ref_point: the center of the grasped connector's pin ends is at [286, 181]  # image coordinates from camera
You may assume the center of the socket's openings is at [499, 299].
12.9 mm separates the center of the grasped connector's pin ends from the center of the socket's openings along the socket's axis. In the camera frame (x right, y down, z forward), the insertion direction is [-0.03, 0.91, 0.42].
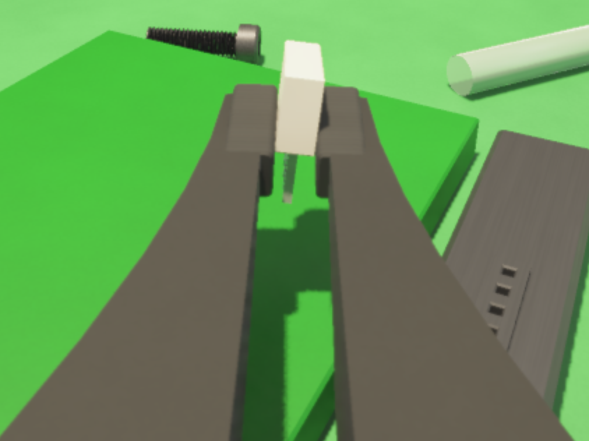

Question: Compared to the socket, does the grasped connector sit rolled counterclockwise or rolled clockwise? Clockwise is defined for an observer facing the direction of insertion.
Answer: Counterclockwise
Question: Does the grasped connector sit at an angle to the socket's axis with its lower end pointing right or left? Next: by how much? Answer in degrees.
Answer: Left, 4°
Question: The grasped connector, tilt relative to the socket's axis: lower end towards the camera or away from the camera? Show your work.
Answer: If it were straight, the grasped connector would be seen about 56° from end-on
It's seen about 66° from end-on
Its top leans 66 - 56 = 10° away from the camera, so its lower end points towards the camera
=> Towards
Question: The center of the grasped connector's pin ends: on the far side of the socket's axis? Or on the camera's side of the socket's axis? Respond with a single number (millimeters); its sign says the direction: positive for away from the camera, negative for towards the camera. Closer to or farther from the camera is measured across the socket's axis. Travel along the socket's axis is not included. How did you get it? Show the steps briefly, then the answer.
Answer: Lower end at [286, 181], socket at [499, 299]
Gap along the axis ≈ 12.9 mm
Pushed straight in, it lands at [285, 243]
Its miss has a component of 30.1 px away from the camera
Scale that way ≈ 3.85 px/mm
Offset = 30.1 / 3.85 = 7.8 mm
=> 7.8
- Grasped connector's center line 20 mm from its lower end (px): [302, 69]
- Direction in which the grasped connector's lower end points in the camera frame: [-0.13, 0.96, 0.25]
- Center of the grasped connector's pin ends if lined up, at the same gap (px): [509, 234]
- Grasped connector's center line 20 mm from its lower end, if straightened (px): [289, 77]
